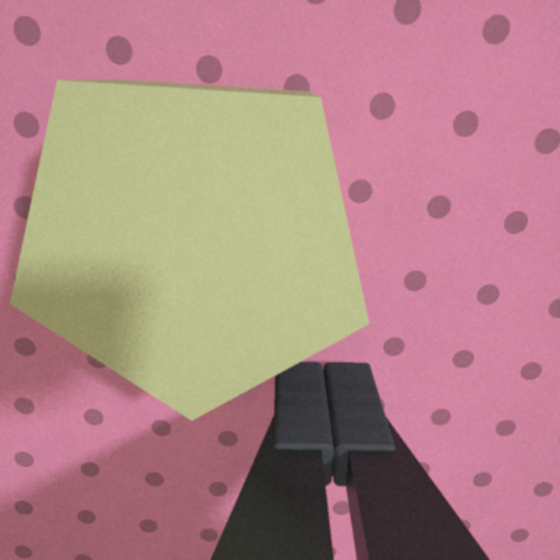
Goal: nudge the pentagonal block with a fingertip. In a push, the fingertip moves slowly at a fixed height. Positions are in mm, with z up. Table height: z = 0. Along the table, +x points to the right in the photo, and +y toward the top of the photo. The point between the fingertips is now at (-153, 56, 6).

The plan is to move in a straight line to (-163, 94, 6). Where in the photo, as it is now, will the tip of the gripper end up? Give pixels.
(277, 212)

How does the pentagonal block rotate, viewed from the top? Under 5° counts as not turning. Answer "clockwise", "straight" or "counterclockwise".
counterclockwise

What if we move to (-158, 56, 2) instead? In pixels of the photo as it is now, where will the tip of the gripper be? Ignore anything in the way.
(300, 370)
